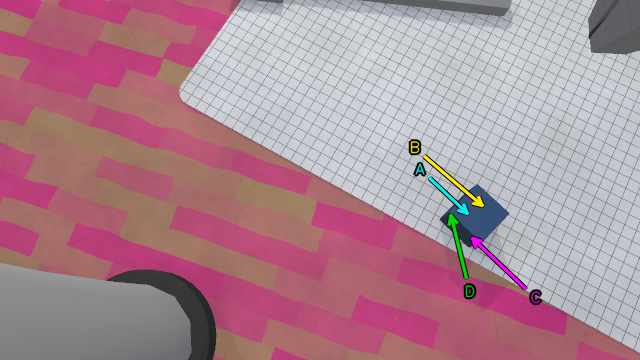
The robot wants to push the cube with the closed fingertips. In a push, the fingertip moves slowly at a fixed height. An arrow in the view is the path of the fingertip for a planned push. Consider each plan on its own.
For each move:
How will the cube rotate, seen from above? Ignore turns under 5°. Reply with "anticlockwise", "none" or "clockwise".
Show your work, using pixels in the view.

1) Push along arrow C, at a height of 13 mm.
Center of mass: (472, 216)
Path: (524, 288) to (472, 238)
Looking along the push, its line passes 11 mm left of the center of mass.
Pushing on the left turns it clockwise.
Answer: clockwise

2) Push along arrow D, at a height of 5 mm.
Center of mass: (472, 216)
Path: (466, 277) to (451, 215)
Looking along the push, its line passes 11 mm left of the center of mass.
Pushing on the left turns it clockwise.
Answer: clockwise
